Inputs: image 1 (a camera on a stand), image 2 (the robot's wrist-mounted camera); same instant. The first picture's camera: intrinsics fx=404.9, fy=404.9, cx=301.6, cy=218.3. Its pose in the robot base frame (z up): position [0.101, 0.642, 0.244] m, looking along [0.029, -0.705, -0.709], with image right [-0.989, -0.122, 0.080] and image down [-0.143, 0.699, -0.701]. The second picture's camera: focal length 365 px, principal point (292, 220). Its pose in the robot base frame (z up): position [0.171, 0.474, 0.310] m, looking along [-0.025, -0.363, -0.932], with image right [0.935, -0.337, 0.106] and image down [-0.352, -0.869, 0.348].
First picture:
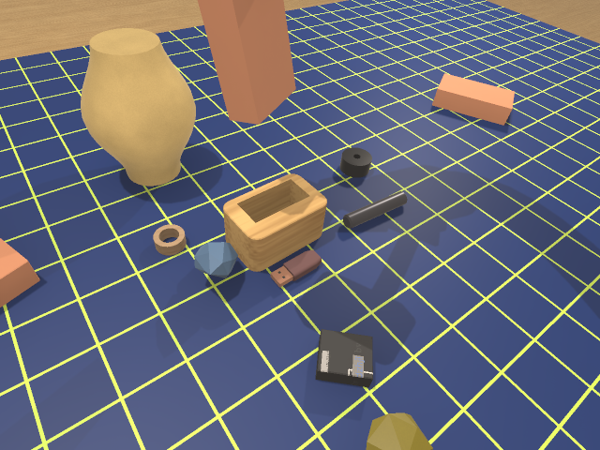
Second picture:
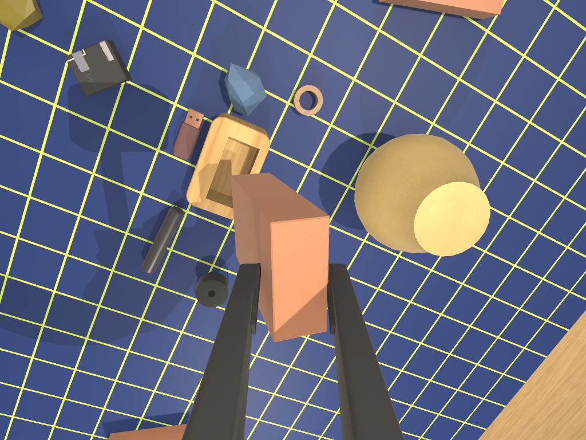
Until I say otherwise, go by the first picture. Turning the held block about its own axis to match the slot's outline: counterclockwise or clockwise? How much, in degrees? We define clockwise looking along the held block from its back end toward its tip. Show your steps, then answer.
Across its tip, its midline runs from (250, 103) to (278, 106)
Matched to the slot, that would run from (255, 100) to (273, 109)
So it's rolled about 24° counterclockwise
=> Clockwise, 24°

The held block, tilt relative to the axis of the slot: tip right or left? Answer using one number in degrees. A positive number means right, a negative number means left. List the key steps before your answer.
Tip at (264, 104)
50 mm back along its center line: (248, 23)
If it were straight, that would be at (265, 24)
The difference has a component of 17.7 px left
At about 1.78 px/mm, that's 17.7 / 1.78 = 9.9 mm
Its back end leans asin(9.9 / 50) = 11° that way, so its tip points right
=> 11

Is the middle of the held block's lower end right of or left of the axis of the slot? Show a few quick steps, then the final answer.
Tip at (264, 104), slot at (274, 199)
Gap along the axis ≈ 71.1 mm
Pushed straight in, it lands at (262, 187)
Its miss has a component of 11.7 px left
Scale that way ≈ 1.31 px/mm
Offset = 11.7 / 1.31 = 8.9 mm
=> Left

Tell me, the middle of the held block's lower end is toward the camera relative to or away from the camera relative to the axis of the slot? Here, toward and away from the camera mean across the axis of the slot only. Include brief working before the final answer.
The first picture: tip at (264, 104), slot at (274, 199)
The second picture: tip at (252, 214), slot at (232, 174)
Let g be the gap along the axis, d the offset away from the first picture's camera, and s the offset to the right in the first picture
s ≈ -8.9 mm
In the first picture it looks 61.4 mm out along the axis: 0.73 g + 0.68 d + 0.01 s = 61.4
In the second picture it looks 16.0 mm across the axis (right is positive): 0.69 d - 0.72 s = 16.0
Solving: g = 71.3 mm, d = 13.9 mm
=> Away

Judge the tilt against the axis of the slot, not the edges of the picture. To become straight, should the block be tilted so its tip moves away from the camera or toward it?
It should be tilted so its tip moves away from the camera.

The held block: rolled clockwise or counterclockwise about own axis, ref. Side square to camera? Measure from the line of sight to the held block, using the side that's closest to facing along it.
Clockwise
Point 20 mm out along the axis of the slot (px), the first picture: (275, 179)
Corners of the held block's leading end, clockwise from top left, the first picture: (230, 120), (268, 87), (295, 90), (259, 124)
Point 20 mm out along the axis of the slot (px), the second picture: (231, 180)
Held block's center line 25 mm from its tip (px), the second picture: (262, 228)
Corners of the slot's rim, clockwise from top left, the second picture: (228, 136), (259, 149), (235, 209), (205, 198)
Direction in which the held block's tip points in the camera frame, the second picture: [-0.31, -0.30, 0.90]
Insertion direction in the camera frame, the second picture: [-0.11, -0.35, 0.93]
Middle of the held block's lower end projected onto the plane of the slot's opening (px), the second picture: (252, 183)

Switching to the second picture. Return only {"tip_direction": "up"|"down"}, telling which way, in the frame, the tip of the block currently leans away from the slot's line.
{"tip_direction": "down"}

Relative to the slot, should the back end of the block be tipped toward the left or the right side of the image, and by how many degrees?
Toward the left side, 12 degrees

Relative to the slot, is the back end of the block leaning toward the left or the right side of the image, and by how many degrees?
Toward the right side, 12 degrees
